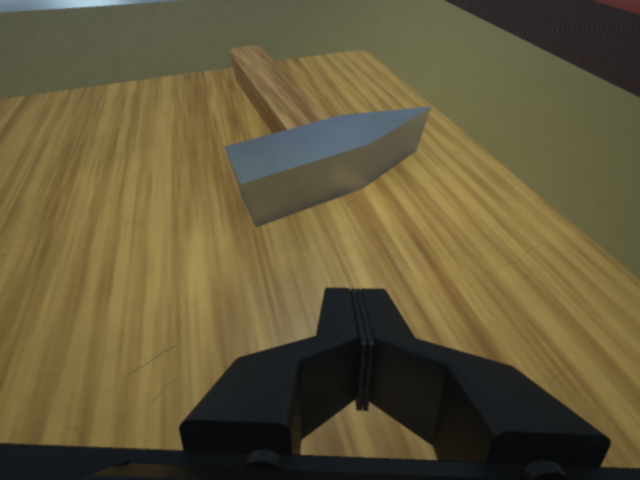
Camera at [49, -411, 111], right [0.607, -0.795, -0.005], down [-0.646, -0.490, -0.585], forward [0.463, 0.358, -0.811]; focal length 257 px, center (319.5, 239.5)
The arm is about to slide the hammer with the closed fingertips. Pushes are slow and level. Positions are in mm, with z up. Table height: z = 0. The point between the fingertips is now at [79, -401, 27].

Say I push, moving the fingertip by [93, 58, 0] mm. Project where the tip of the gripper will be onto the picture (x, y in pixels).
[357, 130]

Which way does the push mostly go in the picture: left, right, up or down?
up

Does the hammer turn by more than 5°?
Yes
